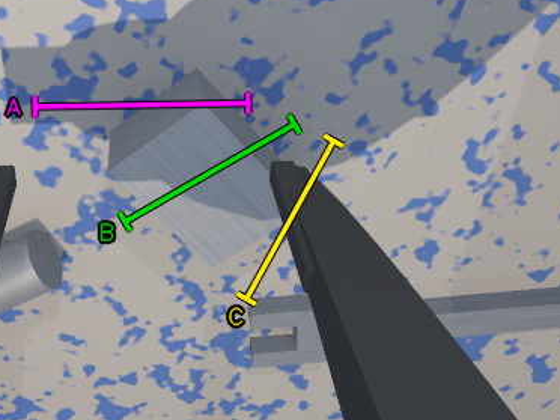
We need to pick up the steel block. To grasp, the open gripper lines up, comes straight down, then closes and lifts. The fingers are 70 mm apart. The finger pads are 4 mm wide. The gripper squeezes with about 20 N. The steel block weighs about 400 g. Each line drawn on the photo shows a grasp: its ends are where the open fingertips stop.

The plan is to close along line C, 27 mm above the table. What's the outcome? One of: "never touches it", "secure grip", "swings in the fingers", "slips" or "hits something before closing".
never touches it
